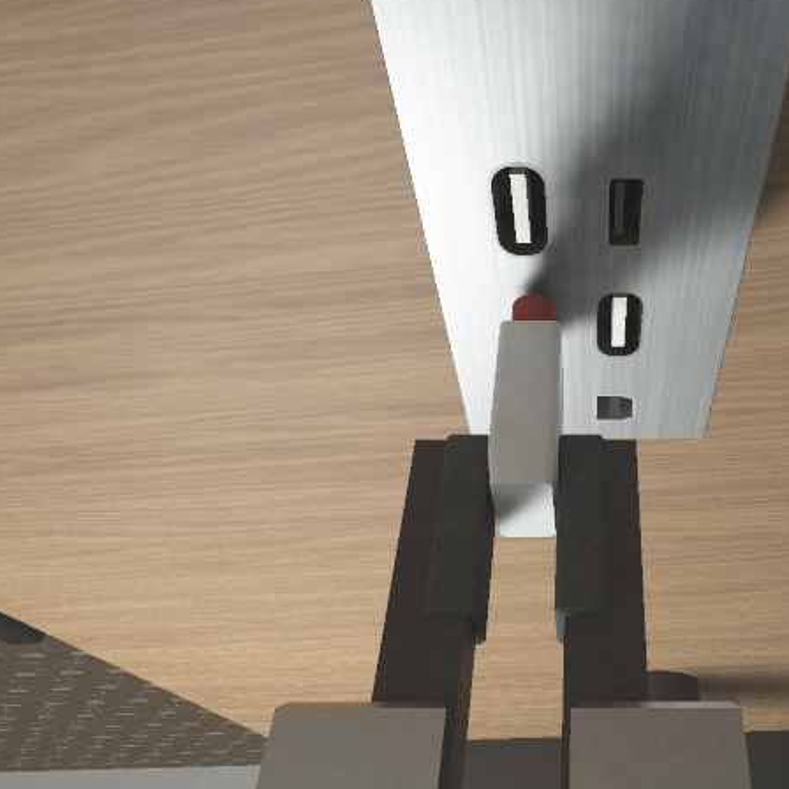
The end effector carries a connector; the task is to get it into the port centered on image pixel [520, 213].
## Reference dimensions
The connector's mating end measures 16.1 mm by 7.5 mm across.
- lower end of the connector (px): [535, 326]
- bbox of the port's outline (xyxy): [491, 165, 547, 255]
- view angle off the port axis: 37°
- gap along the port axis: 2 mm
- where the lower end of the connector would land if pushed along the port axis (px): [535, 318]
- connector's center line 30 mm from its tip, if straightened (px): [527, 464]
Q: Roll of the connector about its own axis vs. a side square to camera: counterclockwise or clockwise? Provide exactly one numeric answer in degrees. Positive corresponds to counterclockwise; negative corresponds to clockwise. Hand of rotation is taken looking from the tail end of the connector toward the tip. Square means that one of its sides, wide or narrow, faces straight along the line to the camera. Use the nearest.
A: 6
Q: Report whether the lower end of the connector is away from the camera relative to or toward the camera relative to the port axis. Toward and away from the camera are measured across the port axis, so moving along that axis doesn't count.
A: away
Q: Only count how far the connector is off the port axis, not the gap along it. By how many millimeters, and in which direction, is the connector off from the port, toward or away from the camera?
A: 23 mm away from the camera
